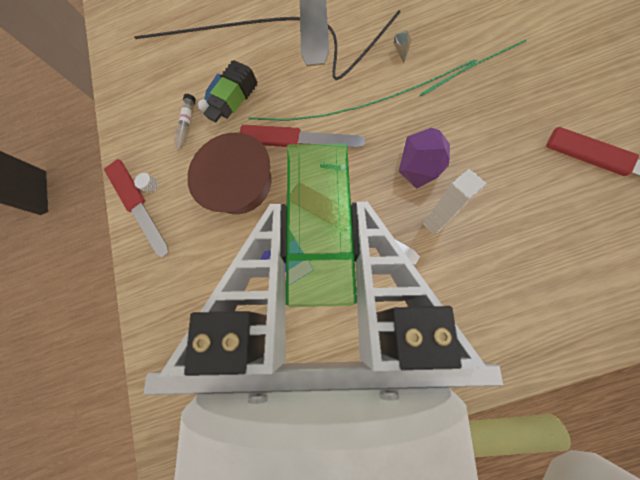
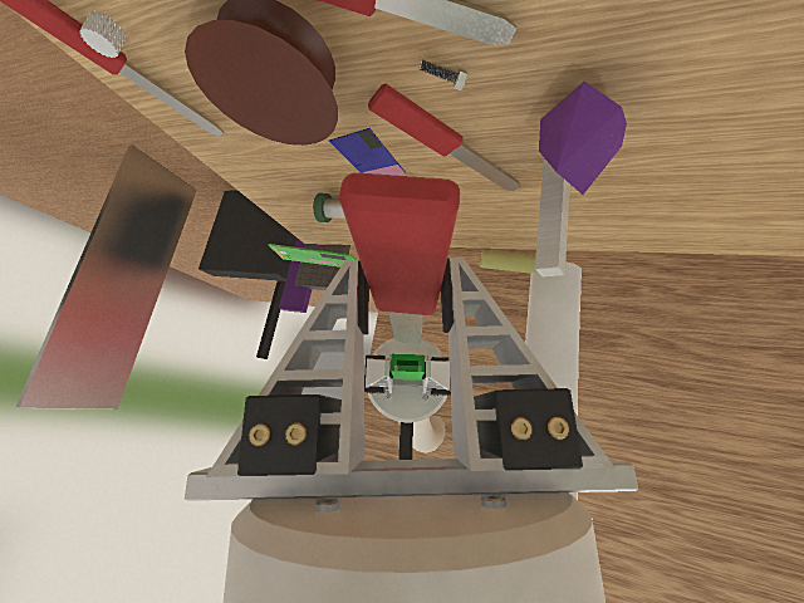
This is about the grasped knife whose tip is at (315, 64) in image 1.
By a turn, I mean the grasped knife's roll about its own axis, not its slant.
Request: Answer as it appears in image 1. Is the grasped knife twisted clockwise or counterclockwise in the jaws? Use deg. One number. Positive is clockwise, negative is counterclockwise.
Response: -7.4

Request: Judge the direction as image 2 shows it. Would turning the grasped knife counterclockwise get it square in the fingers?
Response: Yes

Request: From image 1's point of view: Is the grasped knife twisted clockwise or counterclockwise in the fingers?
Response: Counterclockwise
